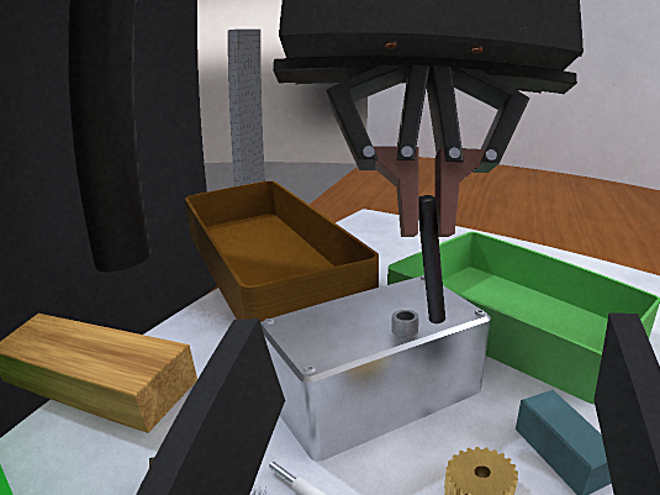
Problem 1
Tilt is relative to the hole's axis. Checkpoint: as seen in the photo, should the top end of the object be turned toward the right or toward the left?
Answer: right
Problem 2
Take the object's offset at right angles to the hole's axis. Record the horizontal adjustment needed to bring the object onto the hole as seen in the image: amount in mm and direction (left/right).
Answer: 14.7 mm left
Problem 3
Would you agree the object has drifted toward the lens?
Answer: Yes
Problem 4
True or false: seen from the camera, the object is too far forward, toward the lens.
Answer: True
